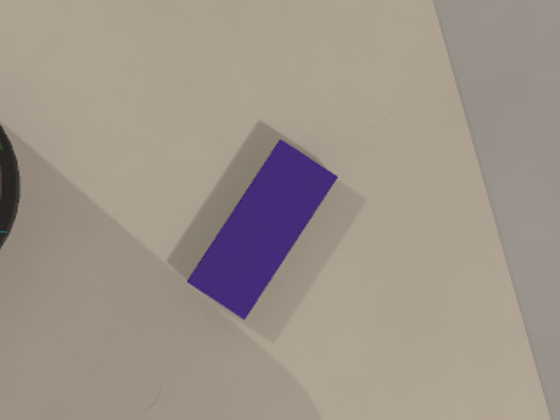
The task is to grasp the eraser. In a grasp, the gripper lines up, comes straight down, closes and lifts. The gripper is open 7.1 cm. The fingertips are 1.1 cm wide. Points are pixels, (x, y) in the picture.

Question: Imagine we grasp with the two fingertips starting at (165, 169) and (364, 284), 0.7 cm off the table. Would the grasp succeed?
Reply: Yes
